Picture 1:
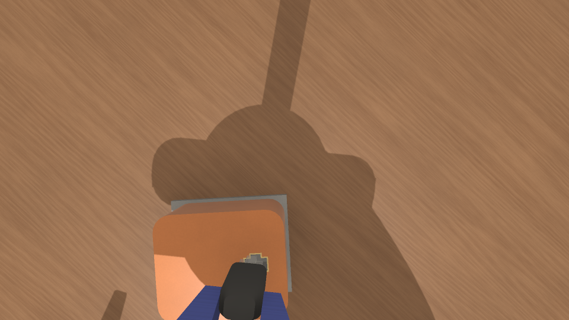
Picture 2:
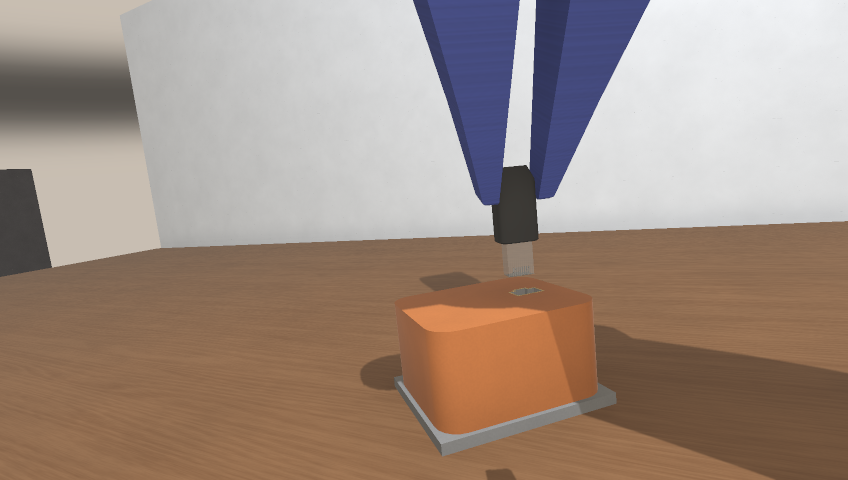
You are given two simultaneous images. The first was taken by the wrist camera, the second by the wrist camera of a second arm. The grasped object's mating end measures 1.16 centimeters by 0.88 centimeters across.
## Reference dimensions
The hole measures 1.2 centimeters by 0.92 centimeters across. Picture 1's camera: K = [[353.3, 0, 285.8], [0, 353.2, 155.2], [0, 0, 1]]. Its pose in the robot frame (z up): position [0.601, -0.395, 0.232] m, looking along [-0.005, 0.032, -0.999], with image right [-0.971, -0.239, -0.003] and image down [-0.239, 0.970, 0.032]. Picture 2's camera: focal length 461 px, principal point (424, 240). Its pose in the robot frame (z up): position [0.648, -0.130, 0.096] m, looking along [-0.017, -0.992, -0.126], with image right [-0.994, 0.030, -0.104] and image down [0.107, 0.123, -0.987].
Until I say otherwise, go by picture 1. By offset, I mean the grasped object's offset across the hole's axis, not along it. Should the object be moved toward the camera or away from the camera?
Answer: away from the camera

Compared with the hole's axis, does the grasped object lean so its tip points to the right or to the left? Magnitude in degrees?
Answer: 0°
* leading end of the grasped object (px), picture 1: (251, 266)
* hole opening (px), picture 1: (256, 264)
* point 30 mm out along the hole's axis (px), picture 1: (250, 287)
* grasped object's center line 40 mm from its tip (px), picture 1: (241, 300)
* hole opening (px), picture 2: (526, 291)
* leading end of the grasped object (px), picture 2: (518, 274)
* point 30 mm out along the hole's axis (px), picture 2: (520, 224)
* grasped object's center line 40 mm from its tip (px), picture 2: (512, 183)
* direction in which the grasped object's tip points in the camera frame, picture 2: [0.10, 0.99, 0.12]
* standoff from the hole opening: 8 mm
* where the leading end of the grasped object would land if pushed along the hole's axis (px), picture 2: (520, 291)
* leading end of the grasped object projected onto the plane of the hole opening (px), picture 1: (252, 261)

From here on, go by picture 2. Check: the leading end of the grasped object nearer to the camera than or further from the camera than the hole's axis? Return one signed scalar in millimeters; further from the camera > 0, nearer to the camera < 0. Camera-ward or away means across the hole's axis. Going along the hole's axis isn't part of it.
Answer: +1
